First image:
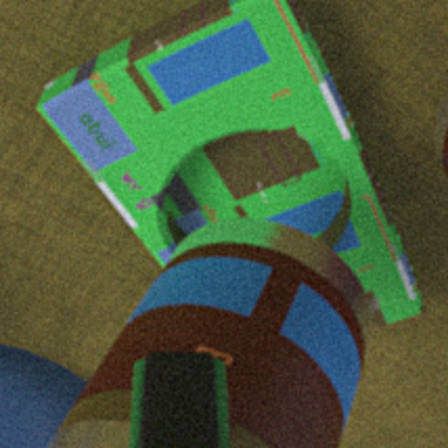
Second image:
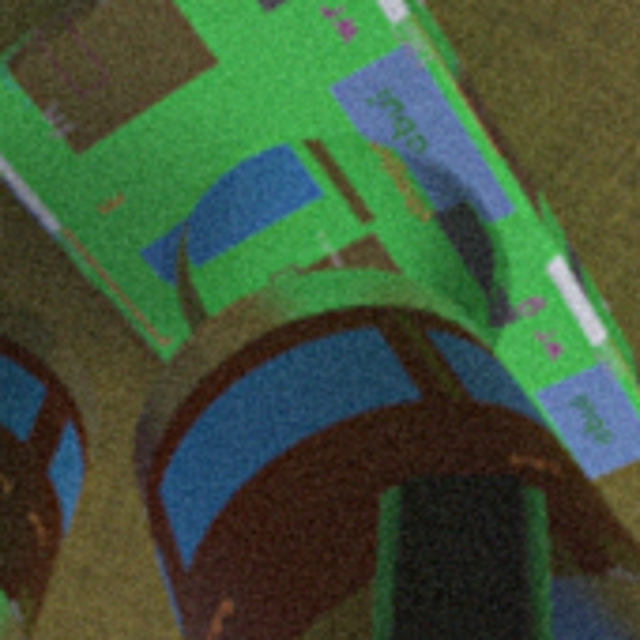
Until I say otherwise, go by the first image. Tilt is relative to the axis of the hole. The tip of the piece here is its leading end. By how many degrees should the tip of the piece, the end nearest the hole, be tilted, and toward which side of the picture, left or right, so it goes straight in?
21° to the left
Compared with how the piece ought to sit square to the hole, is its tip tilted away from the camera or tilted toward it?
Away from the camera
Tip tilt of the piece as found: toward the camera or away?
As found, the tip is tilted 5° away from the camera.
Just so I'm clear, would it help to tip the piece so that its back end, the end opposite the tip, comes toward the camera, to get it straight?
No
